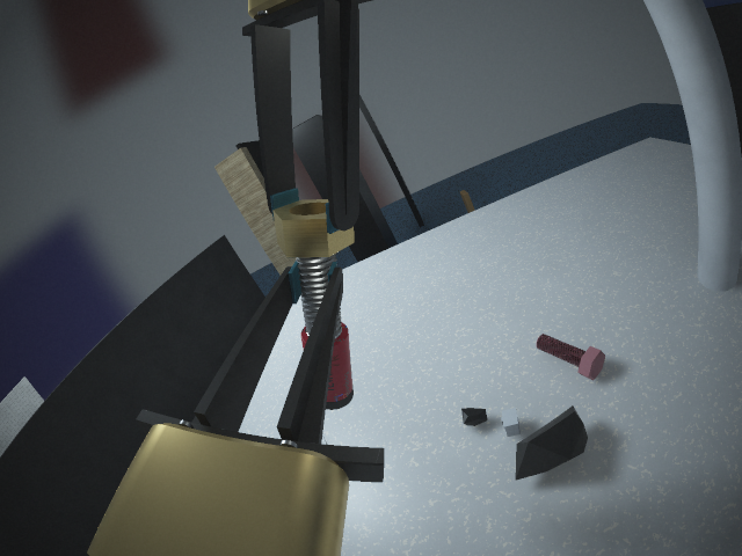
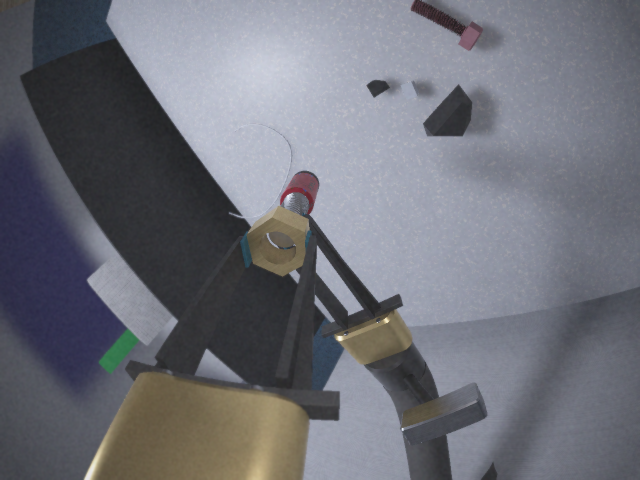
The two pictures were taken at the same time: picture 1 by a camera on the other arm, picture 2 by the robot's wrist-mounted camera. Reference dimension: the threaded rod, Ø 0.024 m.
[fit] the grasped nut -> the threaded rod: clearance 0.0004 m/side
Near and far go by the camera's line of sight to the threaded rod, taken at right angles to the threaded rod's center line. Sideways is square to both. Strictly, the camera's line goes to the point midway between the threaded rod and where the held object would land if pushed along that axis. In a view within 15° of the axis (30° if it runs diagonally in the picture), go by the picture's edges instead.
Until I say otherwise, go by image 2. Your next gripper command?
It's lined up and straight, so slide it straight on.
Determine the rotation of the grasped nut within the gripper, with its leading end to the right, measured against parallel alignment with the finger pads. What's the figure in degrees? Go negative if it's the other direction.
0
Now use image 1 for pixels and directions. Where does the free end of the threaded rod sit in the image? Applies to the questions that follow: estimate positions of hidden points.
(314, 244)
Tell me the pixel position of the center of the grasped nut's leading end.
(314, 243)
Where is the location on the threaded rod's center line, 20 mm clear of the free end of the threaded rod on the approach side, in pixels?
(311, 210)
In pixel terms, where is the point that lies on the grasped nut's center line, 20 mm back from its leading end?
(311, 209)
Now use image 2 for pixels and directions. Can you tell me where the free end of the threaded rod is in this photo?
(283, 234)
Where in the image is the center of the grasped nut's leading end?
(283, 234)
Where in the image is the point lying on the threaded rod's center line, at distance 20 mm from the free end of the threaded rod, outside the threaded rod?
(277, 248)
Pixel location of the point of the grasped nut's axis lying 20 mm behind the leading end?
(277, 248)
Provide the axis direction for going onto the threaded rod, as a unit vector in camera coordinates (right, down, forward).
[0.08, -0.47, 0.88]
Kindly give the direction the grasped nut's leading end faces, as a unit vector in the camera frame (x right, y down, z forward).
[0.08, -0.47, 0.88]
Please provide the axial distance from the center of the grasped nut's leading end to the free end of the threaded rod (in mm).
1 mm
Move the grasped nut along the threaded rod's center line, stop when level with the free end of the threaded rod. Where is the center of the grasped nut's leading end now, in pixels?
(283, 234)
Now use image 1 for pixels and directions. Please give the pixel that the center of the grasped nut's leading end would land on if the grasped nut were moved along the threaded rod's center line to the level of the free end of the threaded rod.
(315, 244)
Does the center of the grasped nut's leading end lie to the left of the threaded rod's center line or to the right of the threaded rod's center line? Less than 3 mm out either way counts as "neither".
neither
